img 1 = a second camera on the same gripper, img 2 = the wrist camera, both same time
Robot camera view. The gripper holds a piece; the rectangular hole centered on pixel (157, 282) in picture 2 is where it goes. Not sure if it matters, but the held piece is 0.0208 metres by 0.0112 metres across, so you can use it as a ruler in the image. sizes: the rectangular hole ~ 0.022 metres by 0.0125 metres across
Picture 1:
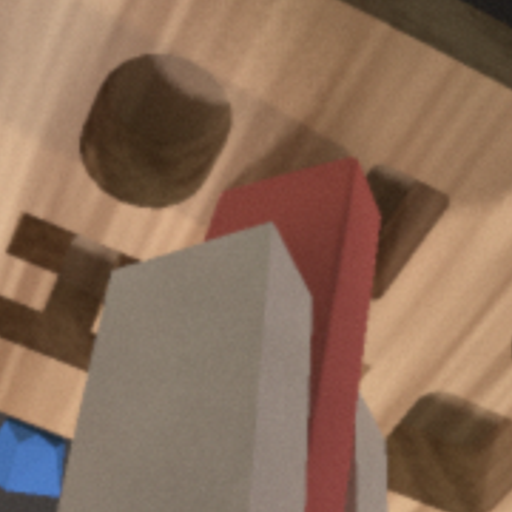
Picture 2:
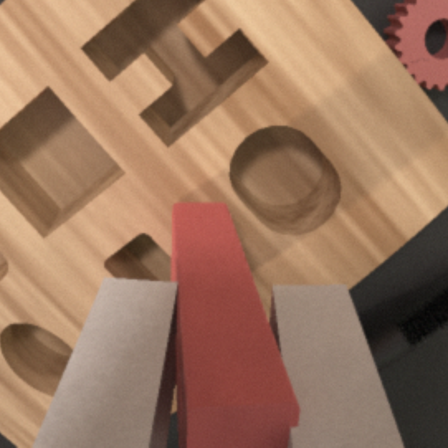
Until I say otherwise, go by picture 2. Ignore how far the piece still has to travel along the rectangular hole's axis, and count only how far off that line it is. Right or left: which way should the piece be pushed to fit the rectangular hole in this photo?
It should be pushed to the left.
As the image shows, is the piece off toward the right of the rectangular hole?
Yes
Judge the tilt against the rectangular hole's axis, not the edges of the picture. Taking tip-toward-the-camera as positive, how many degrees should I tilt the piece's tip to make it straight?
2 degrees
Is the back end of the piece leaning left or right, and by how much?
Right, 3°
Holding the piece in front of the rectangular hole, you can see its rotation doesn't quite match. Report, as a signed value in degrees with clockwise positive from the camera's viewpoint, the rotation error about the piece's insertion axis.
+42 degrees
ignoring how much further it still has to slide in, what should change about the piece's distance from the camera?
make it farther
